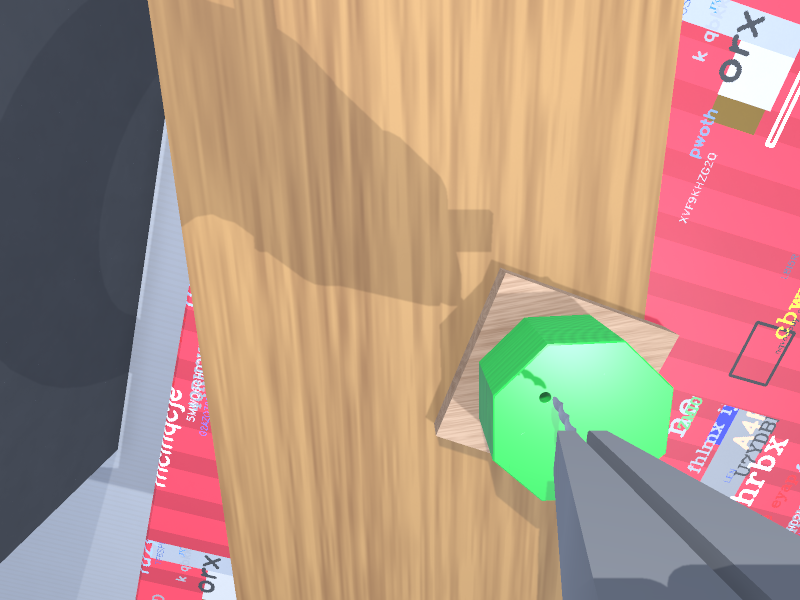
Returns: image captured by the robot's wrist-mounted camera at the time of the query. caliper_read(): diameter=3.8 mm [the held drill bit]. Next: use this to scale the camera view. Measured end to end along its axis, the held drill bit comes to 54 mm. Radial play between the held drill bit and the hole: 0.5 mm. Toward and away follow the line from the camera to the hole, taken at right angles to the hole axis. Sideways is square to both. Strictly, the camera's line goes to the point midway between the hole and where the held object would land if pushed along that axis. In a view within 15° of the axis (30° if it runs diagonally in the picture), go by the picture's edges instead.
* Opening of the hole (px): (545, 397)
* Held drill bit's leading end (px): (556, 400)
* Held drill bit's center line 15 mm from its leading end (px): (565, 418)
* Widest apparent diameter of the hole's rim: 12 px
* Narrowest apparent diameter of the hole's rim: 10 px
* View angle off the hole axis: 32°
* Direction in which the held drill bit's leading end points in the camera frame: [0.10, -0.26, 0.96]
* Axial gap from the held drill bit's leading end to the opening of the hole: 0.8 cm
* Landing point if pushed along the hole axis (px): (550, 391)
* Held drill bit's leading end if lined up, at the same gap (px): (551, 406)

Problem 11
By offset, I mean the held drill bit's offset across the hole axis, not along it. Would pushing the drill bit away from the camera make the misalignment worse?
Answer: No

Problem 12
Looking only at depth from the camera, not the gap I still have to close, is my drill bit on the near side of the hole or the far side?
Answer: It's on the near side.

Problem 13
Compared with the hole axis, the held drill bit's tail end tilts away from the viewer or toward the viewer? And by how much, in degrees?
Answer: Toward, 3°

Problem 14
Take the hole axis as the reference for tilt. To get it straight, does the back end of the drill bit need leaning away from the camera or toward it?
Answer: Away from the camera

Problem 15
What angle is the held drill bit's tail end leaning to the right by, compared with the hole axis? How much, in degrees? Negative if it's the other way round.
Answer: -5

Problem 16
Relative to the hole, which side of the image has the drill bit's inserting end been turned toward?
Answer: Right

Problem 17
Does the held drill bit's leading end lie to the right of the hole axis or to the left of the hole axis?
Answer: Right

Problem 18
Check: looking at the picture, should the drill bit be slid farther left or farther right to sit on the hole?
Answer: Farther left
